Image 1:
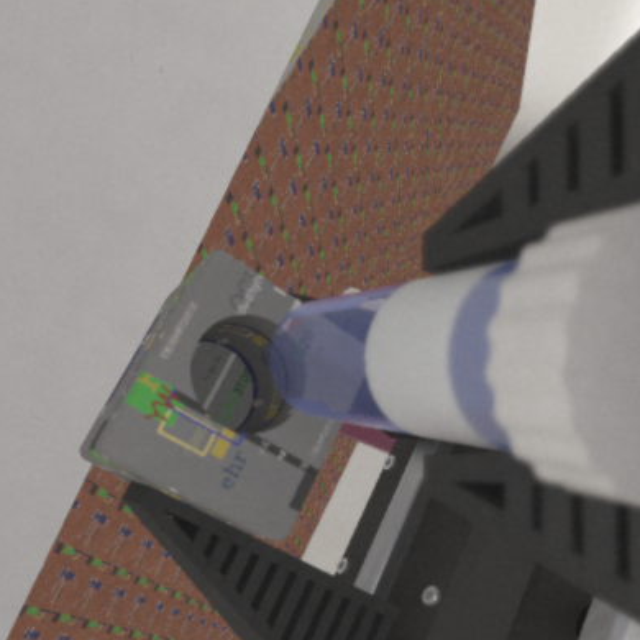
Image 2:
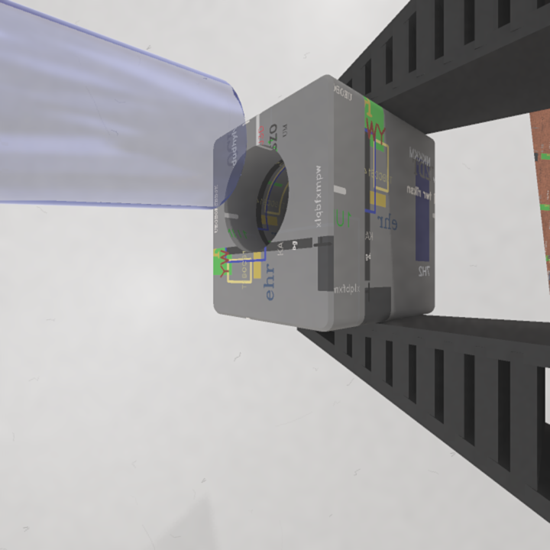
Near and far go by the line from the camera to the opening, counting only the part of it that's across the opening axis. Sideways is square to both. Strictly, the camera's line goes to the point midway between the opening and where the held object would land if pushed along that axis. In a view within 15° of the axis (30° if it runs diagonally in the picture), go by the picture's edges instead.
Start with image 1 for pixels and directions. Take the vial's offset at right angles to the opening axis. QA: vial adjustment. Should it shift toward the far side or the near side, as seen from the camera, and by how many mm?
Near side, 9 mm

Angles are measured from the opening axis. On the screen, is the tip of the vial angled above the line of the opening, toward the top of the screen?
Yes

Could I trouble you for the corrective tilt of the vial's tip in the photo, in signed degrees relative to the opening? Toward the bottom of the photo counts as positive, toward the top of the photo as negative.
+7.0°
